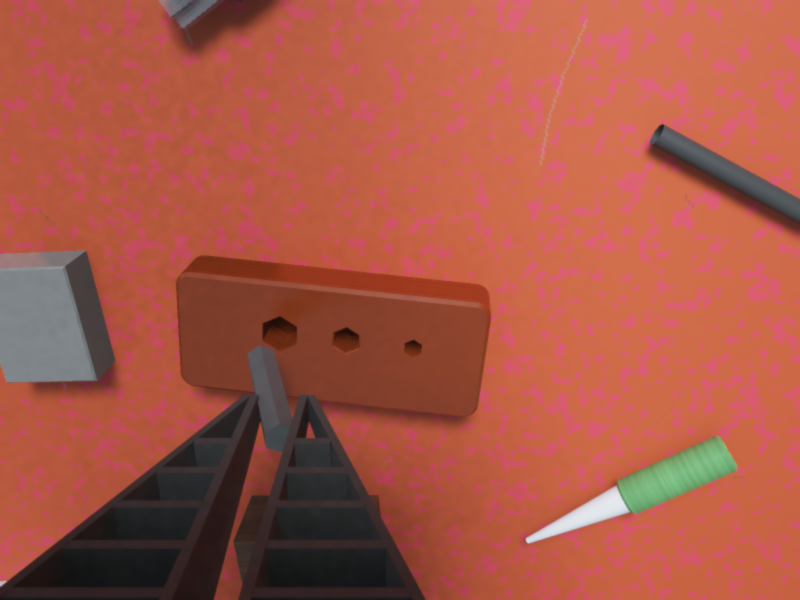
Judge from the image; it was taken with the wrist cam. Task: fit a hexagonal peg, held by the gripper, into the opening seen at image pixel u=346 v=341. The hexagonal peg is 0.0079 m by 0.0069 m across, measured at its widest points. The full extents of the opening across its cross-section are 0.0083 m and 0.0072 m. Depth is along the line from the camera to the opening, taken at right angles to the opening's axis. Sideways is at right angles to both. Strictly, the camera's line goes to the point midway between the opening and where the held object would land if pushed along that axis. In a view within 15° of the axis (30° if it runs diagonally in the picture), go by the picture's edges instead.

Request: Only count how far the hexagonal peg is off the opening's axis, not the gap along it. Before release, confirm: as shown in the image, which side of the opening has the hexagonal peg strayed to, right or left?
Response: Left
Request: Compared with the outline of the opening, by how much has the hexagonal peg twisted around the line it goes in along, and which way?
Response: Anticlockwise, 5°.
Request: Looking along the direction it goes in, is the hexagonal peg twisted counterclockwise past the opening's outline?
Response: Yes.
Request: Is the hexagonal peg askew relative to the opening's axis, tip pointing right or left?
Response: Left
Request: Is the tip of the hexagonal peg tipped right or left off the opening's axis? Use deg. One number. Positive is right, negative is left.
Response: -20
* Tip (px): (261, 357)
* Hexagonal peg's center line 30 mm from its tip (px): (276, 419)
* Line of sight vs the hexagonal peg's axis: 30°
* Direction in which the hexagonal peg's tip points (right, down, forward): [-0.28, -0.41, 0.86]
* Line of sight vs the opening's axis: 29°
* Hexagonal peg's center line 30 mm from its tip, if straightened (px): (228, 420)
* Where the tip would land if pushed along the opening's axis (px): (273, 334)
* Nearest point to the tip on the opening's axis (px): (338, 365)
